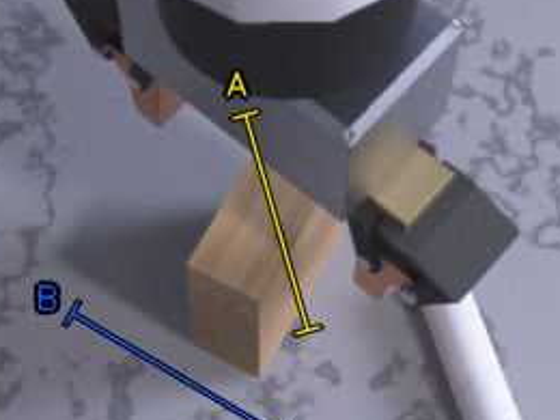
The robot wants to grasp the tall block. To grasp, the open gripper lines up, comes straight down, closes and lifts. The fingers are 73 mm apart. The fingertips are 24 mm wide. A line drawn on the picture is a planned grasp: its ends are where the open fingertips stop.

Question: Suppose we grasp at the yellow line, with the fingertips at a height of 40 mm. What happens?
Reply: It's held firmly, and lifts cleanly.
